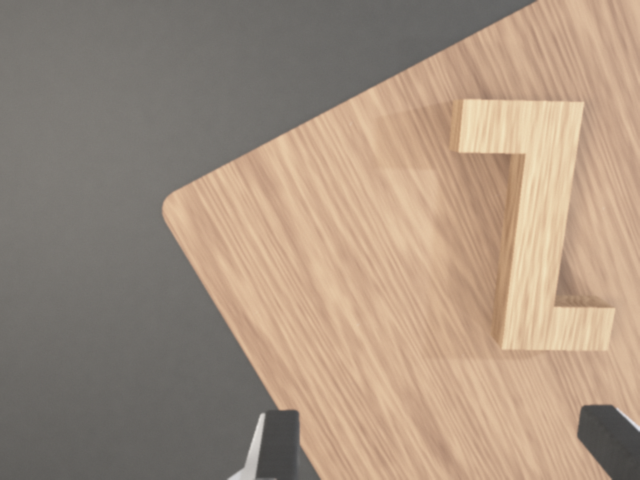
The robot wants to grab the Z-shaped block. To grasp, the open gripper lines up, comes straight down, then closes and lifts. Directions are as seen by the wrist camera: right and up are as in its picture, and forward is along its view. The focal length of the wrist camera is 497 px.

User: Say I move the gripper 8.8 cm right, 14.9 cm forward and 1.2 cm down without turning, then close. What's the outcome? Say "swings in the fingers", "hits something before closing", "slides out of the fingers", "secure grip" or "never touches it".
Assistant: hits something before closing

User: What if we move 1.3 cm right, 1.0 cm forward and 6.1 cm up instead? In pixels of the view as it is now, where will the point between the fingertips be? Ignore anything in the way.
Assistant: (472, 227)

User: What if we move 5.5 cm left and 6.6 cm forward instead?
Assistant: (277, 368)

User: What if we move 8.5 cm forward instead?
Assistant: (396, 358)

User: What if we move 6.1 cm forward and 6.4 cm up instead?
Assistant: (405, 223)

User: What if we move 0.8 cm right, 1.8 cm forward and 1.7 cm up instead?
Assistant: (449, 356)

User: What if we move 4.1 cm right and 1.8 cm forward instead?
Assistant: (544, 404)

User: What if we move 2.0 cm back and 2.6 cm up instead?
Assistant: (457, 355)
